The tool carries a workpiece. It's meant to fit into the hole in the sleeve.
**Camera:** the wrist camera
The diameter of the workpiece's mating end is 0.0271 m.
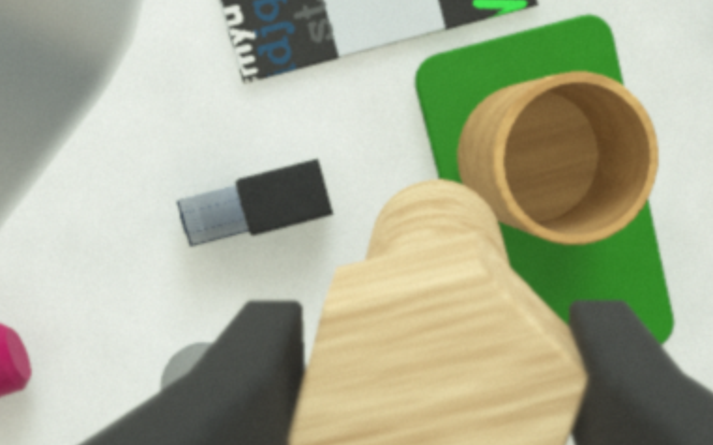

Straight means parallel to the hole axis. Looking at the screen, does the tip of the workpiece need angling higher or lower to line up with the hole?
Lower
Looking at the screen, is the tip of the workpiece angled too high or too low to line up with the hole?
Too high
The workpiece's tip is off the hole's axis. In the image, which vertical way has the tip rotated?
Up
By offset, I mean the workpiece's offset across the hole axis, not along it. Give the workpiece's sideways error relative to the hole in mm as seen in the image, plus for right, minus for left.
-31 mm
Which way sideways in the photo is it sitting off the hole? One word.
left
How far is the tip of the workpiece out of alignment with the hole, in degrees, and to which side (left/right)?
8 degrees, right
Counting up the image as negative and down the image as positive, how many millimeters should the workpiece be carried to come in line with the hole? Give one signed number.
-17 mm
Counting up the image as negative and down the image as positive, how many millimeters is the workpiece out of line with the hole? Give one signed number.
+17 mm
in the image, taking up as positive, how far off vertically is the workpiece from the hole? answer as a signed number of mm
-17 mm
